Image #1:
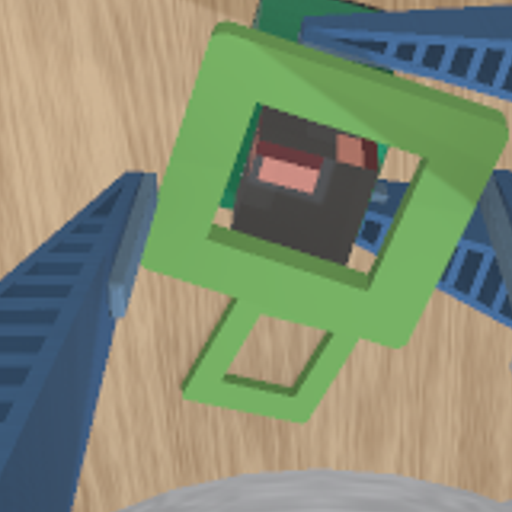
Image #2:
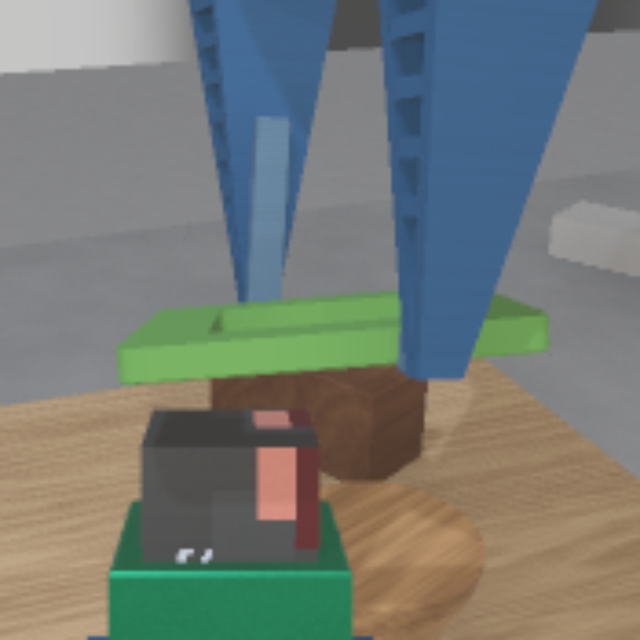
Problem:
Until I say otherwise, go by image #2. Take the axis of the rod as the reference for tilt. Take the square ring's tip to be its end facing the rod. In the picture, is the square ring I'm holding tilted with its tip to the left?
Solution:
No

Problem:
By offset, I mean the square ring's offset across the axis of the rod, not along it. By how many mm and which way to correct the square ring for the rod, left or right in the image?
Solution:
12.6 mm left

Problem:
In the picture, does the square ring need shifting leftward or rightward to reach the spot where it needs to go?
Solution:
It needs shifting leftward.

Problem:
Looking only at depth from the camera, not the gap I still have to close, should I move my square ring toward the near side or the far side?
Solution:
Toward the near side.

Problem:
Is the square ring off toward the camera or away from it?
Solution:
away

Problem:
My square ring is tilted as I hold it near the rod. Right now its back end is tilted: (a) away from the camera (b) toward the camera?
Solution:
a

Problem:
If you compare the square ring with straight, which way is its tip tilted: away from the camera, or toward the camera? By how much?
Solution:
Toward the camera, 2 degrees
